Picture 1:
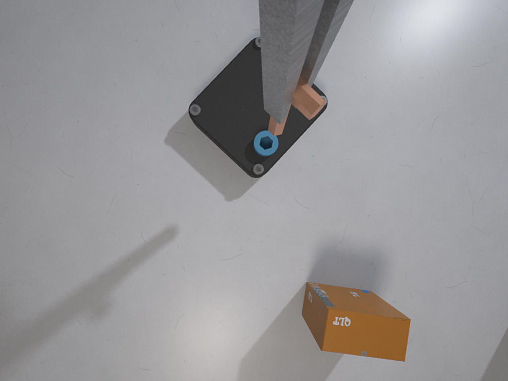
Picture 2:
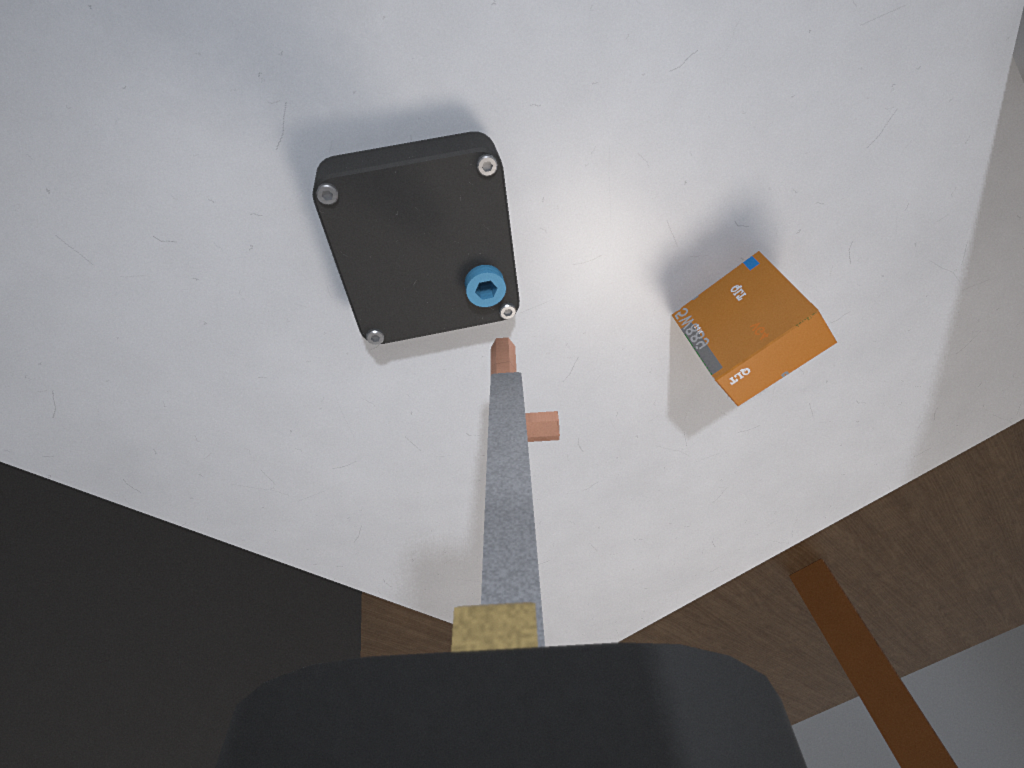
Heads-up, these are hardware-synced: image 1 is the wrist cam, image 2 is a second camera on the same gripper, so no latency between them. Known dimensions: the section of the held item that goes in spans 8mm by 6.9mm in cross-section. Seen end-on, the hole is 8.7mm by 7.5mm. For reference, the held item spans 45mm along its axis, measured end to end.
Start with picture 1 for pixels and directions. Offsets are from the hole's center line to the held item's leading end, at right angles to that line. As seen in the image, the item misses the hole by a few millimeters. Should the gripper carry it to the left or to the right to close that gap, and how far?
To the left, 1.1 mm

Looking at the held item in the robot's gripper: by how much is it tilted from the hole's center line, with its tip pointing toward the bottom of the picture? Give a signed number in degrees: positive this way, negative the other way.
9.4

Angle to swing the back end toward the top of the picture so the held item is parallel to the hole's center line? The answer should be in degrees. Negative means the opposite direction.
-9.4

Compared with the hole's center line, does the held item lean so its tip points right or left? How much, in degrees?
right, 2.0 degrees

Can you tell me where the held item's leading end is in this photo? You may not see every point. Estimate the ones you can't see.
(275, 128)

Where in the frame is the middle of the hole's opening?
(266, 142)

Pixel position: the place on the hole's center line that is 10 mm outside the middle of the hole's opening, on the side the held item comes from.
(267, 139)

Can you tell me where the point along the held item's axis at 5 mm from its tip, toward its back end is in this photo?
(276, 124)

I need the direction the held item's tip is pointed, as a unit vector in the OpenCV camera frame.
[-0.02, 0.18, 0.98]

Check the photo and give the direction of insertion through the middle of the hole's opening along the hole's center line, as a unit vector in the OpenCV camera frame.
[-0.06, 0.01, 1.00]

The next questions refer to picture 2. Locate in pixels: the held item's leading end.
(503, 346)

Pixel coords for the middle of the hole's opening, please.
(486, 290)

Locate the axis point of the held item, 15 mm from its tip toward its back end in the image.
(503, 372)

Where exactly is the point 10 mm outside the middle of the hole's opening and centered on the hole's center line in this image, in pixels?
(490, 304)

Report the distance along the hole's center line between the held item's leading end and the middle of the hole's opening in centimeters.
3.61 cm

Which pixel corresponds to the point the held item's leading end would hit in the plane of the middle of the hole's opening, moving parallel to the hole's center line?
(487, 287)

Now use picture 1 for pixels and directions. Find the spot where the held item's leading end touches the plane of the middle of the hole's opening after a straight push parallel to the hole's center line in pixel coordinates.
(268, 142)
